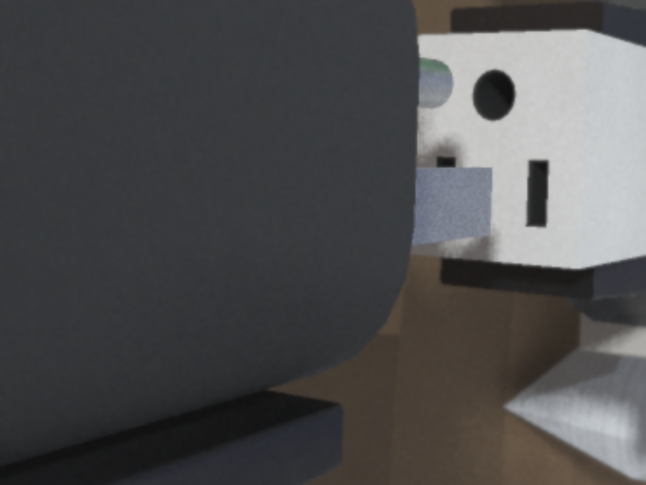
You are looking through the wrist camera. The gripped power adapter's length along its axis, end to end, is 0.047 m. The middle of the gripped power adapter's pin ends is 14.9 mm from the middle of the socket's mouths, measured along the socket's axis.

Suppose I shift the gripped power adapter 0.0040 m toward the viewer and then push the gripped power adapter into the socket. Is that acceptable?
No. That move goes the wrong way. Shift the gripped power adapter 0.0040 m away from the viewer. Then slide it straight in.
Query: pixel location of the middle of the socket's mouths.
(491, 146)
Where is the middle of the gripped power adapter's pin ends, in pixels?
(434, 144)
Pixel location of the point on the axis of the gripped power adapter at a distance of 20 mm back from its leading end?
(261, 140)
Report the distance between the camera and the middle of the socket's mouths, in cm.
10.2 cm
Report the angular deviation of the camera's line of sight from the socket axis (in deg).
36°
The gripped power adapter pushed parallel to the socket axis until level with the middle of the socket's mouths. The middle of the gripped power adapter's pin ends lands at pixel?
(521, 148)
